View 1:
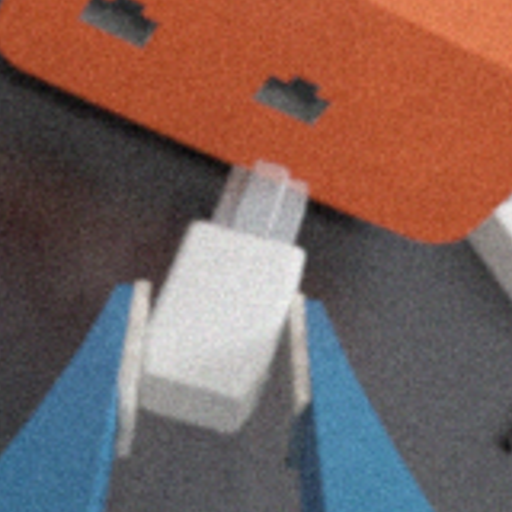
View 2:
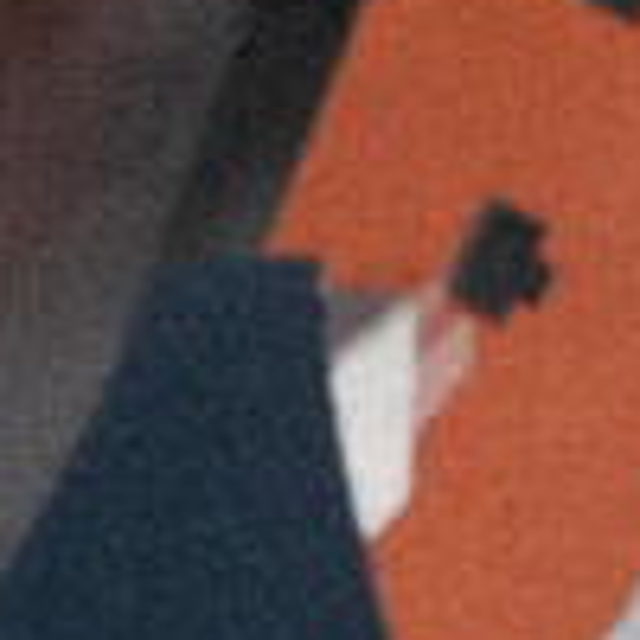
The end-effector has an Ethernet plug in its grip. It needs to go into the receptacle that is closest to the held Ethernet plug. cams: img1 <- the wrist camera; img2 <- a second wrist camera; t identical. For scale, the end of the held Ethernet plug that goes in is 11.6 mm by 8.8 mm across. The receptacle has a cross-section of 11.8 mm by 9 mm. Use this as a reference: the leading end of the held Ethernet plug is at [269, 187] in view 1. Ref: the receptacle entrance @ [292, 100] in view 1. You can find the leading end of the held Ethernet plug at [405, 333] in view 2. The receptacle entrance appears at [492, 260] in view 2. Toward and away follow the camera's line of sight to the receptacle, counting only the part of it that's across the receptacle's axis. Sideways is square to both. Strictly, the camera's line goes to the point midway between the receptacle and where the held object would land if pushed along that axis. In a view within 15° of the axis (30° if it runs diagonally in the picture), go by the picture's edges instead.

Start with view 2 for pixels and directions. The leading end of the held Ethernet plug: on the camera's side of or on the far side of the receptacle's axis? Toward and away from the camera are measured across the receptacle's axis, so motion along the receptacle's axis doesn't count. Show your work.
View 2: tip at [405, 333], receptacle at [492, 260]
View 1: tip at [269, 187], receptacle at [292, 100]
Let g be the gap along the axis, d the offset away from view 2's camera, and s the offset to the right in view 2
s ≈ -1.3 mm
In view 2 it looks 9.0 mm out along the axis: 0.53 g + 0.85 d + 0.01 s = 9.0
In view 1 it looks -2.0 mm across the axis (right is positive): 0.77 d + 0.64 s = -2.0
Solving: g = 19.4 mm, d = -1.5 mm
Final answer: Camera's side
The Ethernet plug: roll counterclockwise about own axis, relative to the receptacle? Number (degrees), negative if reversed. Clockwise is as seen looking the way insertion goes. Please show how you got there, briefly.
Across its tip, its midline runs from [353, 326] to [457, 340]
Matched to the receptacle, that would run from [358, 307] to [452, 360]
So it's rolled about 23° counterclockwise
Final answer: 23
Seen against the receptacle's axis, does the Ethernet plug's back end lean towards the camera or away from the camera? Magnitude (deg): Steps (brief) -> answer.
If it were straight, the Ethernet plug would be seen about 35° from end-on
It's seen about 25° from end-on
Its back end leans 35 - 25 = 10° towards the camera, so its tip points away from the camera
Final answer: 10 deg towards
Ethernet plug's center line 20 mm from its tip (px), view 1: [234, 283]
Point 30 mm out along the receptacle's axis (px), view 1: [275, 243]
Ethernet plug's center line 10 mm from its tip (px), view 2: [362, 370]
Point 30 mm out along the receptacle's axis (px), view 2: [353, 414]
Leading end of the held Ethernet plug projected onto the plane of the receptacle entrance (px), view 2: [490, 240]
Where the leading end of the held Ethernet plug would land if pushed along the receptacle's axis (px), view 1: [280, 99]
